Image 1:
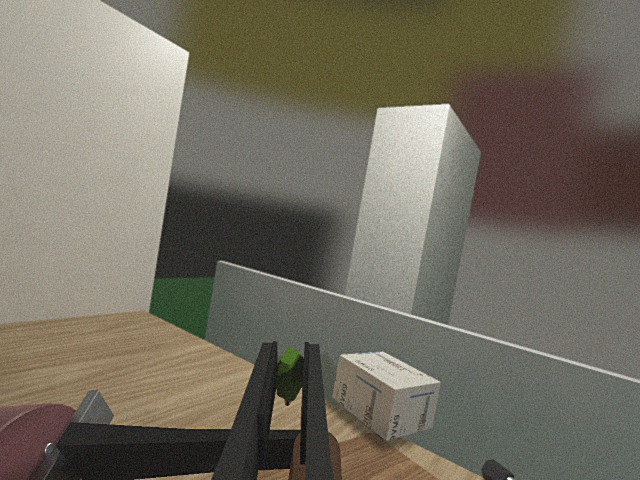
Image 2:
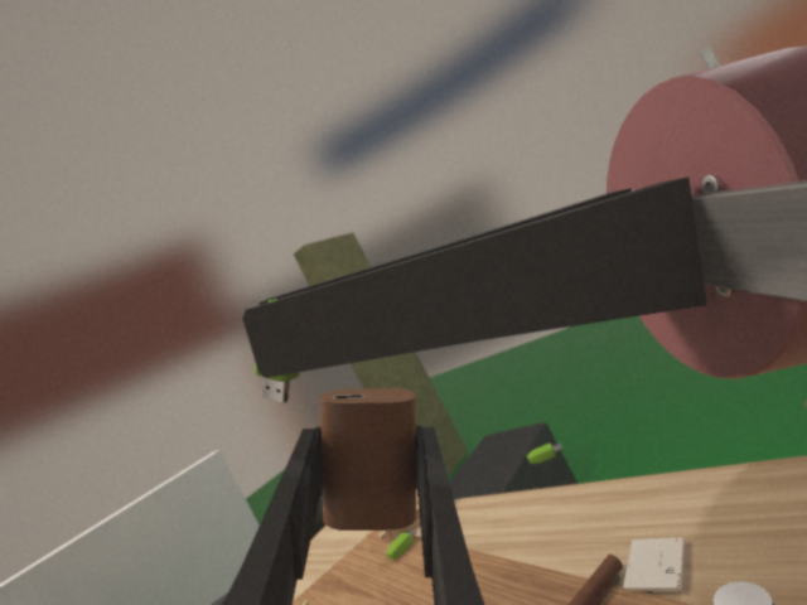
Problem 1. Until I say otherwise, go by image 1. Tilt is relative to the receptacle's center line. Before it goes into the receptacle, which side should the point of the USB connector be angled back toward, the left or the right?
It should be angled back toward the left.
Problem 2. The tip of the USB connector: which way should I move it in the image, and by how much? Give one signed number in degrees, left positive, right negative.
4.7°
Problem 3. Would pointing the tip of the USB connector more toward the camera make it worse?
No
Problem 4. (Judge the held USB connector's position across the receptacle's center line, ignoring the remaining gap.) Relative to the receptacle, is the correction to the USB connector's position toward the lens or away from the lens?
Toward the lens
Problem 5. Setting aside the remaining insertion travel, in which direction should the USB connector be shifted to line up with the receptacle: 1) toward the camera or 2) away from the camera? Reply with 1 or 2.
1
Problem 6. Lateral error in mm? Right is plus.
-12 mm
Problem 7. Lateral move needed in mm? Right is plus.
12 mm
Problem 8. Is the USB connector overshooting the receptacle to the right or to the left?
left
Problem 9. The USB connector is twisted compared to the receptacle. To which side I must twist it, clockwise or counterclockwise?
Counterclockwise
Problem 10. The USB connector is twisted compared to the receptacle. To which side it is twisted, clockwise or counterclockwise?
Clockwise
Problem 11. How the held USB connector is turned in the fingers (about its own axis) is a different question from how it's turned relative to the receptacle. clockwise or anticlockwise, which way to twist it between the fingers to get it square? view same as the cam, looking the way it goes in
anticlockwise
